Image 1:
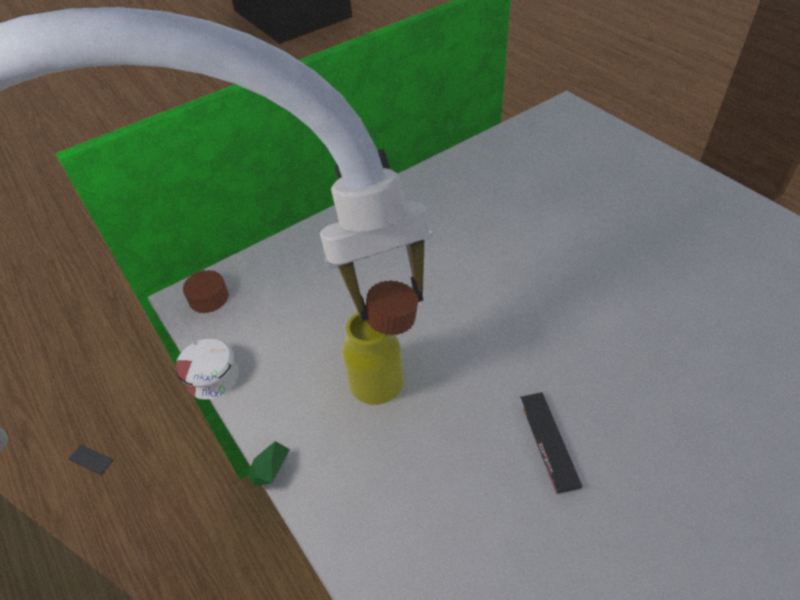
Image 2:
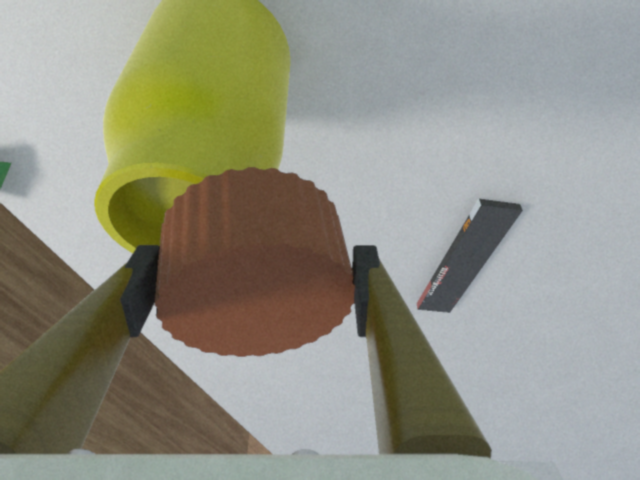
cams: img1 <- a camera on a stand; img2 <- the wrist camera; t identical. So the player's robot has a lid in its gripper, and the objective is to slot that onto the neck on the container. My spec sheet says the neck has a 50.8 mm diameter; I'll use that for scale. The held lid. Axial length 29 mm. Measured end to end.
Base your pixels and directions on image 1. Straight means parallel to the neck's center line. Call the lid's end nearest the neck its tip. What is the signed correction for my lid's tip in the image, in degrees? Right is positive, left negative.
8°

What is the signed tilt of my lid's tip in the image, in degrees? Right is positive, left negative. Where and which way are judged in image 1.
-8°

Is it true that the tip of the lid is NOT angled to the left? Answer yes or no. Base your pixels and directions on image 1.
no

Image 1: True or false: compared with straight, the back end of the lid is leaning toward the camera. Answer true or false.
false

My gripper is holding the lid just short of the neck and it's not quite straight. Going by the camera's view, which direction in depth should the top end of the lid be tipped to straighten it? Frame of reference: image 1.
Toward the camera

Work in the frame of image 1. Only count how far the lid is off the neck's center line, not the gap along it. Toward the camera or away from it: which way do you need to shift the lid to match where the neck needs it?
Toward

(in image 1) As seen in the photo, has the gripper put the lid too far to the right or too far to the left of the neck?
It has put it too far to the right.

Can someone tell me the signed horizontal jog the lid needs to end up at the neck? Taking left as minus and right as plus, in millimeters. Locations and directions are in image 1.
-26 mm

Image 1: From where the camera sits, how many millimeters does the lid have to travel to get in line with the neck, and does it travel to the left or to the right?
26 mm, to the left
